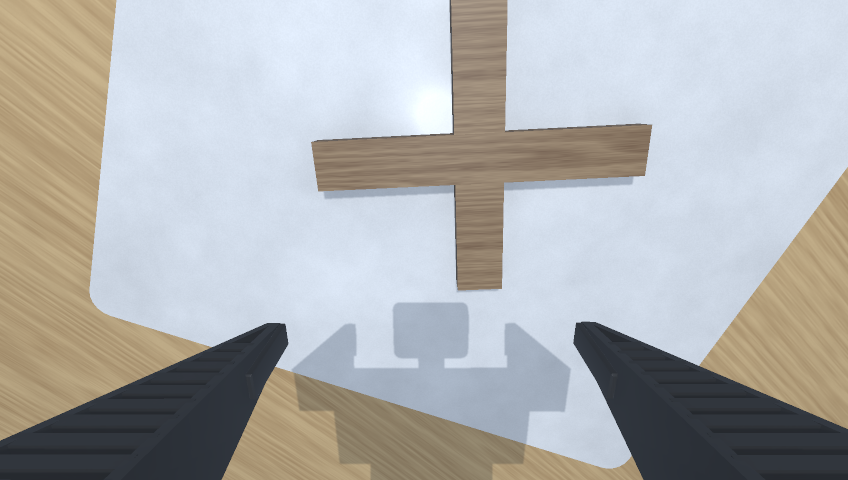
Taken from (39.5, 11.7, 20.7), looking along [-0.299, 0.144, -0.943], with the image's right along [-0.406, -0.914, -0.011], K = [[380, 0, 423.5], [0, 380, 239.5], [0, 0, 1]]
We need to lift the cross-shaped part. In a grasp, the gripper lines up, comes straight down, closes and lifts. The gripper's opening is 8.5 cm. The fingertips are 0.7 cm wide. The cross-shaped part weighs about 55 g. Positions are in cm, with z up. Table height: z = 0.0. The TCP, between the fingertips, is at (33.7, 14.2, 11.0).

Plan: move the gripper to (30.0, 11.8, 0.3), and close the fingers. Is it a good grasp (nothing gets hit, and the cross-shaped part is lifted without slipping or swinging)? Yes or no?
Yes
